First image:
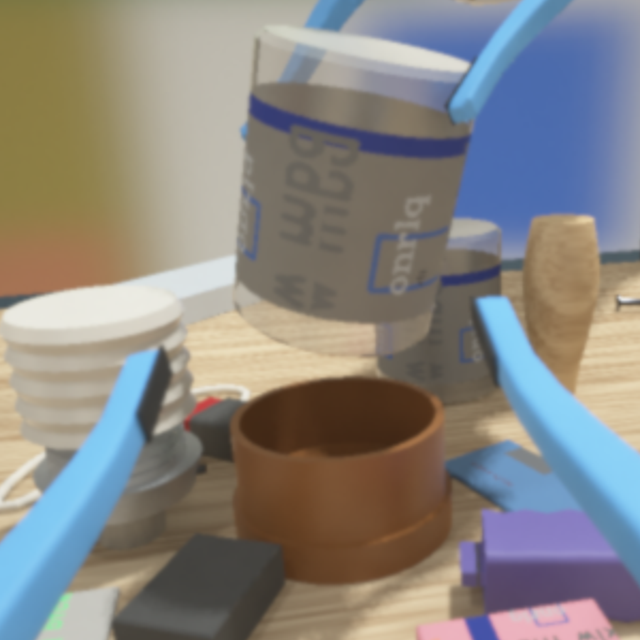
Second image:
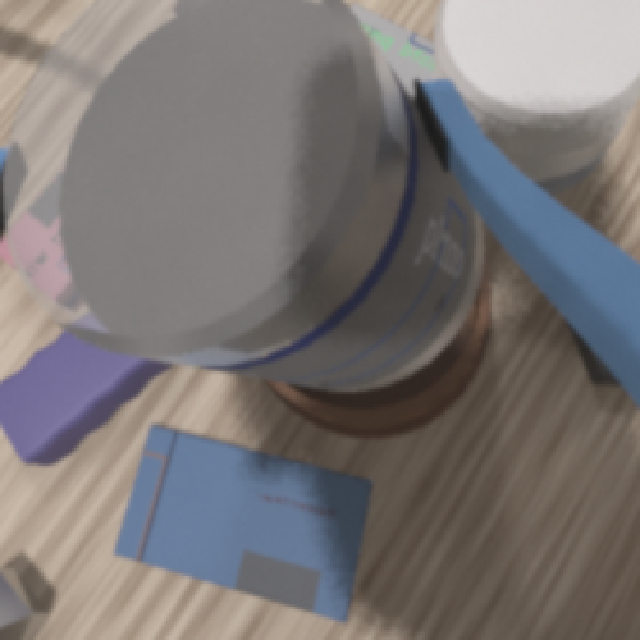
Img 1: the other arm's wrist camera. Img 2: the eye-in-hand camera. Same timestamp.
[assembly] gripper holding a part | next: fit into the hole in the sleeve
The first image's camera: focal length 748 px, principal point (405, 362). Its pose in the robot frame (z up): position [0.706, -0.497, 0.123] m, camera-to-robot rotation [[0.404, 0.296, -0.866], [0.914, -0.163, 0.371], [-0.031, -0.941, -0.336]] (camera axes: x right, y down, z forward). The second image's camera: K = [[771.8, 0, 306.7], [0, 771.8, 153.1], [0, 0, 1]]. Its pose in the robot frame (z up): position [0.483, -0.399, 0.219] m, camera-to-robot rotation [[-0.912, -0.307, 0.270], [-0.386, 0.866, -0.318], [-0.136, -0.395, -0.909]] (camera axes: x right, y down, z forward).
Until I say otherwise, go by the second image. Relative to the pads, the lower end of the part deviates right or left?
right
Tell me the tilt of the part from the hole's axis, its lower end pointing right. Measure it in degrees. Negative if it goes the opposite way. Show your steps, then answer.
Lower end at (350, 251)
50 mm back along its center line: (239, 178)
If it were straight, that would be at (321, 156)
The difference has a component of 83.0 px left
At about 6.71 px/mm, that's 83.0 / 6.71 = 12.4 mm
Its back end leans asin(12.4 / 50) = 14° that way, so its lower end points right
=> 14
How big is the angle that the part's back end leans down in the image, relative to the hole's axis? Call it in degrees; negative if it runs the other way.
3
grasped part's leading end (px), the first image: (332, 313)
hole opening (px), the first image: (338, 413)
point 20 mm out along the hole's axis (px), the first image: (333, 348)
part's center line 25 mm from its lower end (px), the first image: (344, 229)
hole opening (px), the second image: (358, 284)
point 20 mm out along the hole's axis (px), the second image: (351, 262)
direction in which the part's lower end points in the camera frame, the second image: [0.38, 0.33, 0.87]
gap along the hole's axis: 30.2 mm
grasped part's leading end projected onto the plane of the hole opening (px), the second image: (361, 286)
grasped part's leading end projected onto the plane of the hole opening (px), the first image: (338, 412)
